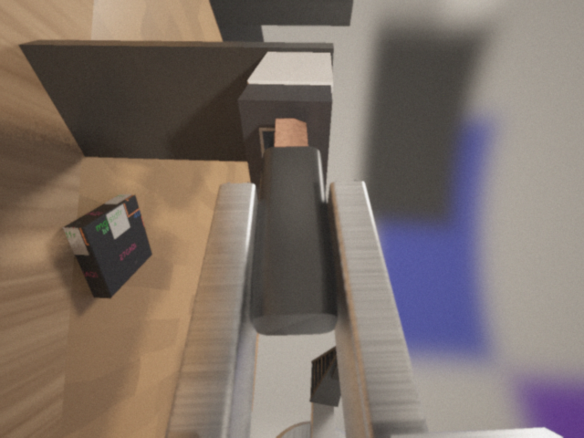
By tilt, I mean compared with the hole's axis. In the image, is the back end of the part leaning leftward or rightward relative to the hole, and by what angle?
Rightward, 8°

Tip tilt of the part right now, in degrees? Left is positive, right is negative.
+8°

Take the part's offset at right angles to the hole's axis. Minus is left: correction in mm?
-2.9 mm

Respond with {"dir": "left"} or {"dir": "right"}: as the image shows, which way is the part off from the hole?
{"dir": "right"}

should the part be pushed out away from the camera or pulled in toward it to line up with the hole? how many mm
pushed out away from the camera, 6.6 mm

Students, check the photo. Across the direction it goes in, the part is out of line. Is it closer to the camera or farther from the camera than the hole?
Closer

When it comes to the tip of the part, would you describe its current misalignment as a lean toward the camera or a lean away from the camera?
Toward

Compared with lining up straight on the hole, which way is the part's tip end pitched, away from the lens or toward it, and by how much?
Toward the lens, 8°

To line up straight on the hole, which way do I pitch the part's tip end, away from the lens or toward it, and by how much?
Away from the lens, 8°
